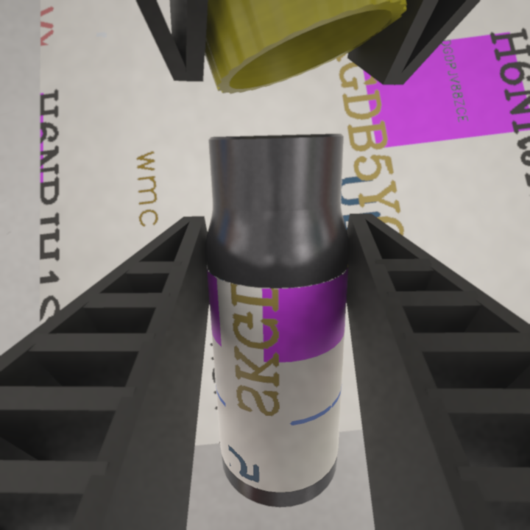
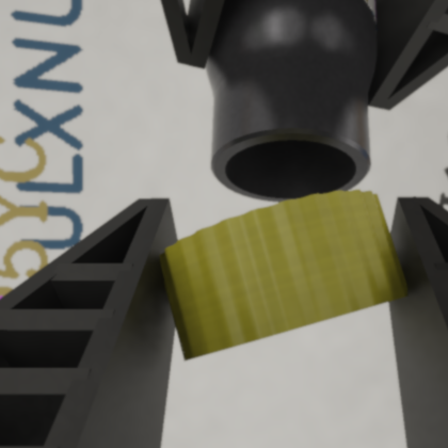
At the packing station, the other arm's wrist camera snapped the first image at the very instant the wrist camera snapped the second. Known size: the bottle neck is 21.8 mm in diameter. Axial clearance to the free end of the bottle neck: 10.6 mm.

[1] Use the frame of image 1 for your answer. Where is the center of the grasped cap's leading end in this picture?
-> [306, 55]
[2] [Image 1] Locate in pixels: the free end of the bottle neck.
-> [275, 135]
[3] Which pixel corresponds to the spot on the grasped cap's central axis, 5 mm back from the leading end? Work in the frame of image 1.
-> [295, 17]
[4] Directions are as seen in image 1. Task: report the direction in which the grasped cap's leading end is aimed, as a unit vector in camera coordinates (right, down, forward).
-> [0.34, 0.91, 0.25]
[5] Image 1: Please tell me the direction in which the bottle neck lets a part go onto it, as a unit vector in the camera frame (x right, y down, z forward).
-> [0.02, 0.95, 0.32]
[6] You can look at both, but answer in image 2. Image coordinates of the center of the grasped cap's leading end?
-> [269, 232]
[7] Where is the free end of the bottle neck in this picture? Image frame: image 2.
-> [290, 172]
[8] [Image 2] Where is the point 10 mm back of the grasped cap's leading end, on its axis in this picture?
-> [292, 312]
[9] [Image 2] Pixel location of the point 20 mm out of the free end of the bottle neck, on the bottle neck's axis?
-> [290, 317]
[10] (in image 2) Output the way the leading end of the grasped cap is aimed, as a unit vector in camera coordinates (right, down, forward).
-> [-0.28, -0.95, 0.14]
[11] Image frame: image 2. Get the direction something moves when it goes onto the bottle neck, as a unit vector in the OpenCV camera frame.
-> [0.01, -0.96, 0.29]
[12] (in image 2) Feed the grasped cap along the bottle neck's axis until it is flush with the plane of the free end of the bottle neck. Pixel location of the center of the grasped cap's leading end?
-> [269, 153]
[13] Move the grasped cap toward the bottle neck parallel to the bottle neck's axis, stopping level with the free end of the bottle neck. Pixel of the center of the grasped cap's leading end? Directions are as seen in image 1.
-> [305, 134]
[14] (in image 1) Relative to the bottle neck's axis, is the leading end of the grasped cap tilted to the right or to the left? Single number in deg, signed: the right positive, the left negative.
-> 19
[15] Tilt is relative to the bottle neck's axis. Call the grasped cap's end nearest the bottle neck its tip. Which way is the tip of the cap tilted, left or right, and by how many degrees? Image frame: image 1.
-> Right, 19 degrees
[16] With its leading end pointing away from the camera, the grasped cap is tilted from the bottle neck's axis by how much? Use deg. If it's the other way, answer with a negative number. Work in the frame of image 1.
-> -2
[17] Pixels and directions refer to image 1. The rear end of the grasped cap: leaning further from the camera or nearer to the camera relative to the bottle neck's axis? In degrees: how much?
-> further, 2 degrees
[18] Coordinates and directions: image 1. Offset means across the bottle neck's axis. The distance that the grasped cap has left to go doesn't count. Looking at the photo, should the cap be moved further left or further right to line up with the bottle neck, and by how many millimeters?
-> Further left, 4.7 mm
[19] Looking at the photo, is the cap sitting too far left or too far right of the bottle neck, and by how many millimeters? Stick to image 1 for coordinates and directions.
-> Too far right, 4.7 mm
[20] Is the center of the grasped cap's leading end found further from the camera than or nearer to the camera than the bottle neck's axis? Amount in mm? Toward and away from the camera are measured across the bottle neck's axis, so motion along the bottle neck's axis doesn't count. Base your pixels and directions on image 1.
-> nearer, 4.1 mm
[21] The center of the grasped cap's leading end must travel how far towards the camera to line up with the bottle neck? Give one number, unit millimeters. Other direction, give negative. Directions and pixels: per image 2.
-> -5.6
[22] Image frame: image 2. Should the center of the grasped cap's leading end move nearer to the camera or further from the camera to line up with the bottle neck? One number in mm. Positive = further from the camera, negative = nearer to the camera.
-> 5.6
